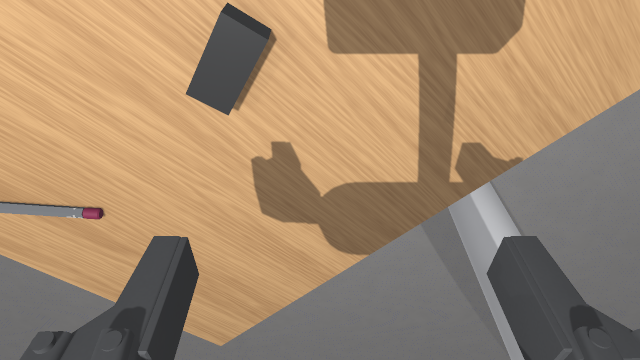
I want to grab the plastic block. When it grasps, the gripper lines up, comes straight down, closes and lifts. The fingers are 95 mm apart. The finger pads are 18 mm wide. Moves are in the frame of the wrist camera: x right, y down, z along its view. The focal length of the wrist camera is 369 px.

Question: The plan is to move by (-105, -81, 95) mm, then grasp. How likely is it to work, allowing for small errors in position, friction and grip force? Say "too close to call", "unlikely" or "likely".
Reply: unlikely
